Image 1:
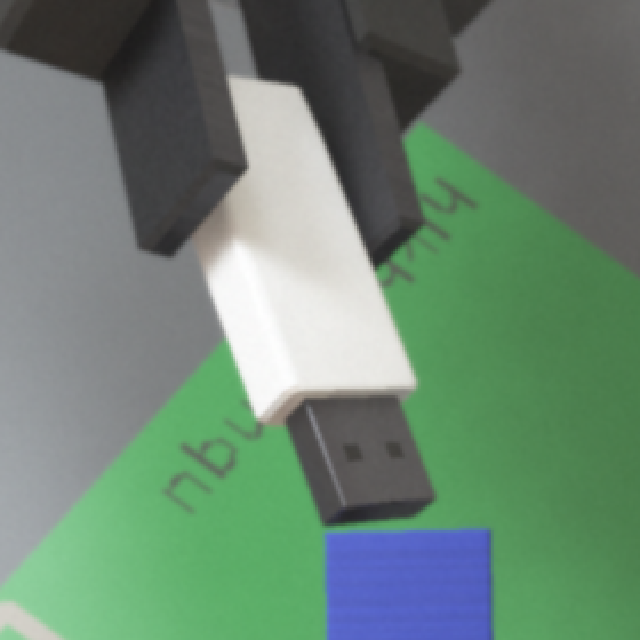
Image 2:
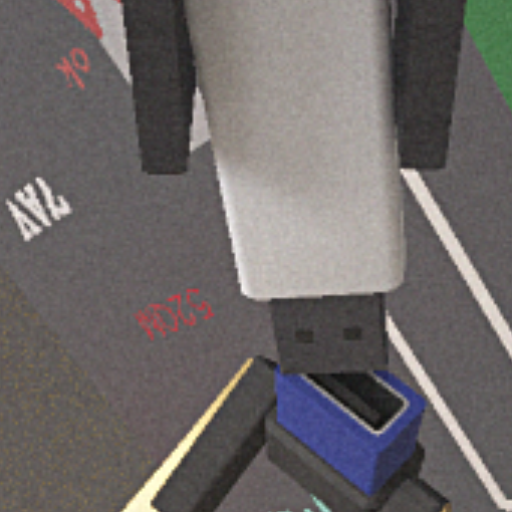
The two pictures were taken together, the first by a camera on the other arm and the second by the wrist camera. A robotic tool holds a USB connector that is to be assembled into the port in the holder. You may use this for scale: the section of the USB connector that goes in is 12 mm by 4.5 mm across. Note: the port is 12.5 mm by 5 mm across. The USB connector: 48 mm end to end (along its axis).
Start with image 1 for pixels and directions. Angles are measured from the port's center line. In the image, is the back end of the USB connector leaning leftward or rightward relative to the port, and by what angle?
Leftward, 19°
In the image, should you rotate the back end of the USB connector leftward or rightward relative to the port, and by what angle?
Rightward, 19°
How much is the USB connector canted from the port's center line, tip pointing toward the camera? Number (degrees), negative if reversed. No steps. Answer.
10
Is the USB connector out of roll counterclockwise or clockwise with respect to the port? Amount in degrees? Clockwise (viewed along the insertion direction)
counterclockwise, 38°
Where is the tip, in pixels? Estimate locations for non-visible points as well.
[381, 513]
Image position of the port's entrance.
[408, 536]
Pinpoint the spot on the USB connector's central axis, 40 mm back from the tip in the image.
[251, 169]
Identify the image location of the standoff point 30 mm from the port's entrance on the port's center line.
[401, 235]
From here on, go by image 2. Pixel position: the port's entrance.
[350, 385]
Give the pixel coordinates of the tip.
[335, 361]
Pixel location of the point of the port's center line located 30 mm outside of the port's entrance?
[369, 226]
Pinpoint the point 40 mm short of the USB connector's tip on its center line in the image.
[288, 4]
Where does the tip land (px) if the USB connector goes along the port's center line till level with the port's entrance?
[334, 371]
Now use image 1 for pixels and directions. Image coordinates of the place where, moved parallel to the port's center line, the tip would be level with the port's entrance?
[381, 537]
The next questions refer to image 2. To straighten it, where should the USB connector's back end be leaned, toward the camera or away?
It should be leaned toward the camera.
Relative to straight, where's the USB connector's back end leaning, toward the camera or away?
It's leaning away from the camera.
